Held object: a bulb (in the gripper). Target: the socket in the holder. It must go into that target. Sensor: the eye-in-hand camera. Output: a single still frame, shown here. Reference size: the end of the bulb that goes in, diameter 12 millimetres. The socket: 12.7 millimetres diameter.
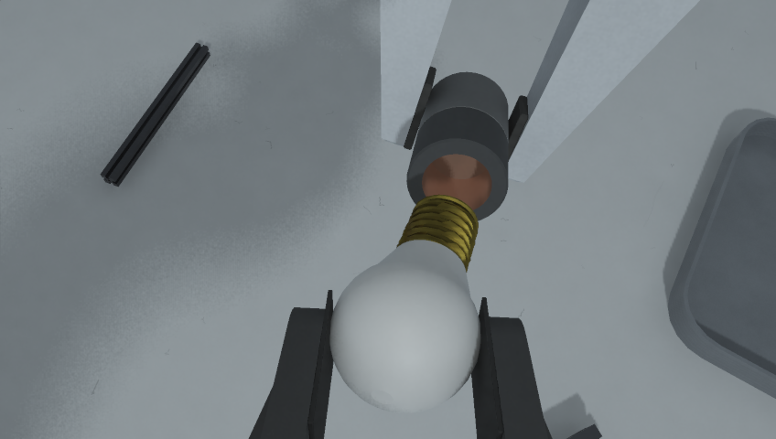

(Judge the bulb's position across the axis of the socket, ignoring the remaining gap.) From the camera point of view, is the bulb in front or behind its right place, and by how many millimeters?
Behind, 1.4 mm

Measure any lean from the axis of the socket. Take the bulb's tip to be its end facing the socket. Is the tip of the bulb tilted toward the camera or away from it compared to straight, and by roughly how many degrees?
Toward the camera, 5°

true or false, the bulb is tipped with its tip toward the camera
true

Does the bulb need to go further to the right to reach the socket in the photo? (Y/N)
Y

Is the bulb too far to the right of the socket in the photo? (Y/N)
N

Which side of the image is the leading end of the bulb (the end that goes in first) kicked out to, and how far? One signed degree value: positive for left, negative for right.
-8°
